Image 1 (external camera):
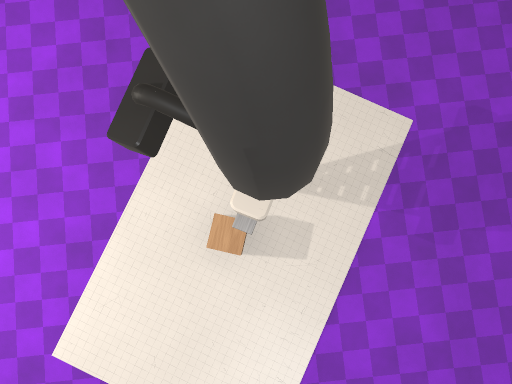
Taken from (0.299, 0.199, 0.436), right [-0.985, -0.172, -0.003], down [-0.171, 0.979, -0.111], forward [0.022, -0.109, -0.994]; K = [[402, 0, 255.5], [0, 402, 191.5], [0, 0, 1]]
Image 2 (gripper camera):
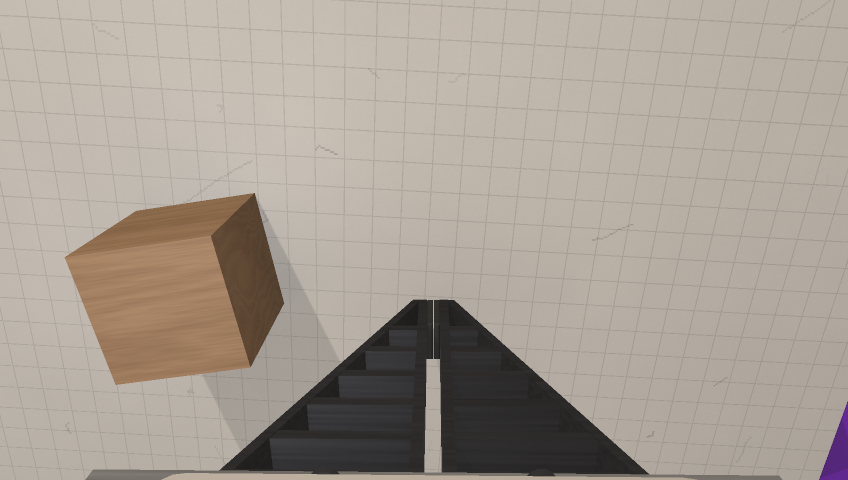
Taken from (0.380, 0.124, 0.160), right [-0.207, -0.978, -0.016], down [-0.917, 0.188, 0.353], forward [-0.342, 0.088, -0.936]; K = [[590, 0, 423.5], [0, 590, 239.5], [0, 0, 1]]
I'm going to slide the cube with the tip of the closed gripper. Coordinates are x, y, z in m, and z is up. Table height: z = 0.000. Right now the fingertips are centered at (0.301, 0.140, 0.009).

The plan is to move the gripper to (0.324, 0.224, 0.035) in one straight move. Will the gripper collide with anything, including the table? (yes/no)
yes

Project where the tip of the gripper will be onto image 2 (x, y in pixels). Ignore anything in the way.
(80, 344)

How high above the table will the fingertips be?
0.035 m
